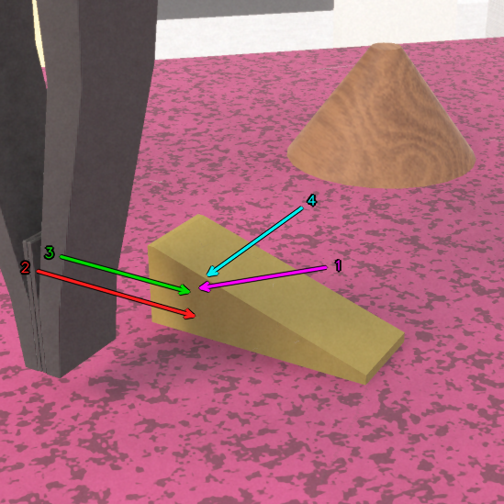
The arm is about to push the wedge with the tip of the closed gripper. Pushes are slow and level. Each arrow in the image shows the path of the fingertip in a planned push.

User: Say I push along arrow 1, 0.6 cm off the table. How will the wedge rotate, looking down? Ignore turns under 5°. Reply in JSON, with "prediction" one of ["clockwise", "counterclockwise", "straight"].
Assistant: {"prediction": "counterclockwise"}
